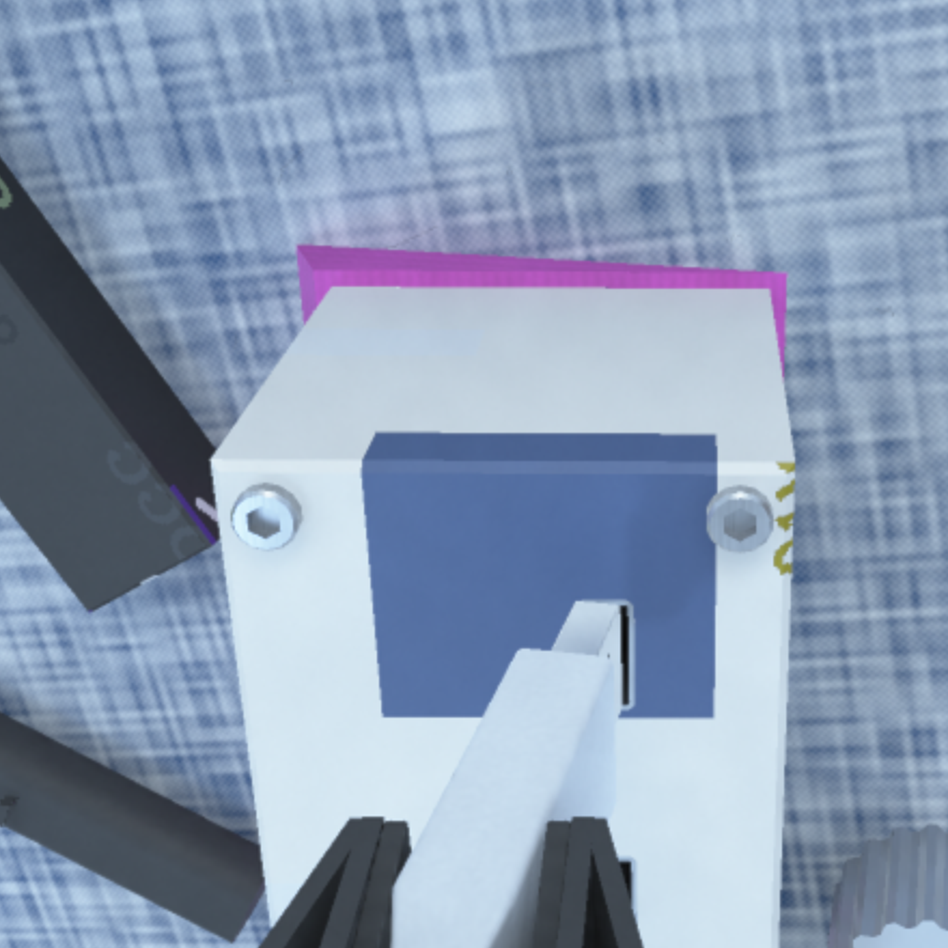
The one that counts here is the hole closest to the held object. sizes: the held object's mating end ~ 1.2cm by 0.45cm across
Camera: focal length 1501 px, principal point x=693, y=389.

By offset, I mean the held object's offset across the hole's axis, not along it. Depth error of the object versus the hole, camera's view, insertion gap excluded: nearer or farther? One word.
nearer
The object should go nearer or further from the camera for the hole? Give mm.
Further, 5.5 mm.
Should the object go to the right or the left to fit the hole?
It should go to the right.
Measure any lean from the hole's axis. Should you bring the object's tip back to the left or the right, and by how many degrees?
The left, 10°
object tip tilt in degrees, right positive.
10
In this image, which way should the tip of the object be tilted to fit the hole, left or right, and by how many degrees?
Left, 10 degrees
